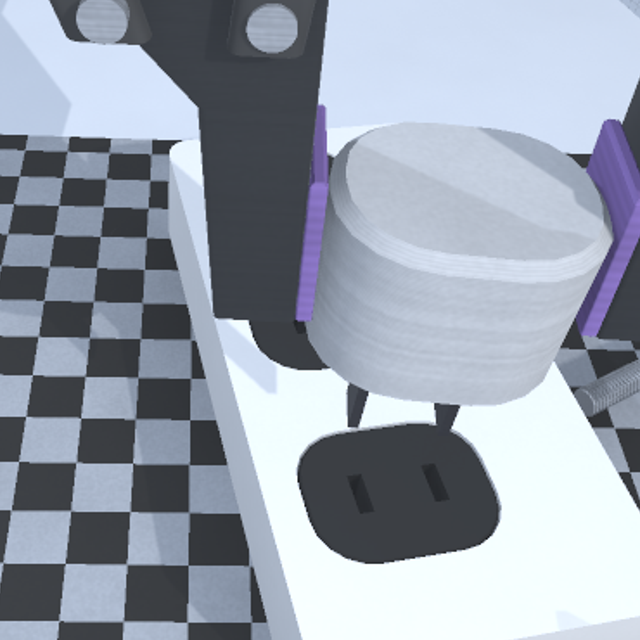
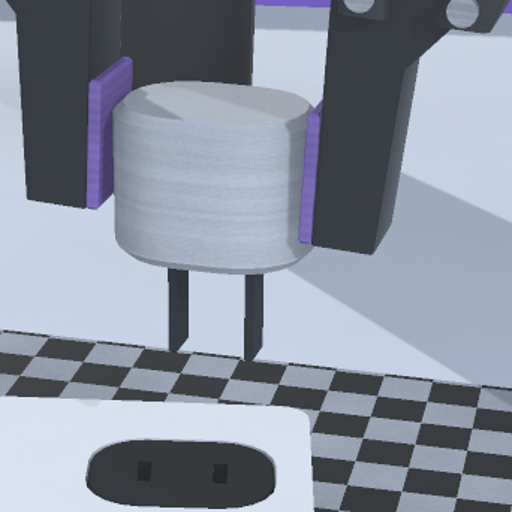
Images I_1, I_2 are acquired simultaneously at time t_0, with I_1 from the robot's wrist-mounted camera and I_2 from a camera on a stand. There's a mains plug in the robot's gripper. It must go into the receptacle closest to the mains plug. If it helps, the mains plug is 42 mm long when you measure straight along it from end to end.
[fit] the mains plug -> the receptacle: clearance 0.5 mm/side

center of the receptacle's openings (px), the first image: (398, 487)
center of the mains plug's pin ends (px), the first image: (395, 415)
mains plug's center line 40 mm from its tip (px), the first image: (469, 198)
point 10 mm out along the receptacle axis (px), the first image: (409, 451)
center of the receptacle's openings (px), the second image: (182, 472)
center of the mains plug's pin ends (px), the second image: (215, 350)
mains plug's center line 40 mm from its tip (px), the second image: (216, 113)
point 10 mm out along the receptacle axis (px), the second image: (183, 418)
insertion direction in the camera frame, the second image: [-0.08, 0.90, 0.44]
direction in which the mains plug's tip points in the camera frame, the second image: [-0.05, 0.91, 0.42]
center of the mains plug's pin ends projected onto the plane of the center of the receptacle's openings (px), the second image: (212, 468)
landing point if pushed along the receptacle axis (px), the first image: (371, 500)

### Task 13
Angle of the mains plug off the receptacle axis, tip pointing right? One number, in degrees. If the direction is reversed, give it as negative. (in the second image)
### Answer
1

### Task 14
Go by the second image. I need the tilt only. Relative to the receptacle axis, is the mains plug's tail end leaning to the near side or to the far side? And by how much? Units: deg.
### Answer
far side, 1°

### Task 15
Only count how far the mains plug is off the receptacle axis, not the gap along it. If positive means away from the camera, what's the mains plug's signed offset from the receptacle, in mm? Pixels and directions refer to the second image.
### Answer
+2 mm

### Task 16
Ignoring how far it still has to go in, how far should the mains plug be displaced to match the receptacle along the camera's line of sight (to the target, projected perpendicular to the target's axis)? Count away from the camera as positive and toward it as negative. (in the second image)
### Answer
-2 mm

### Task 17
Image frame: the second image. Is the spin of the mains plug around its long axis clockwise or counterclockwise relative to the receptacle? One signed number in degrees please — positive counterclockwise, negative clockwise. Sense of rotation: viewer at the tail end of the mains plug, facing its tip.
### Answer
-15
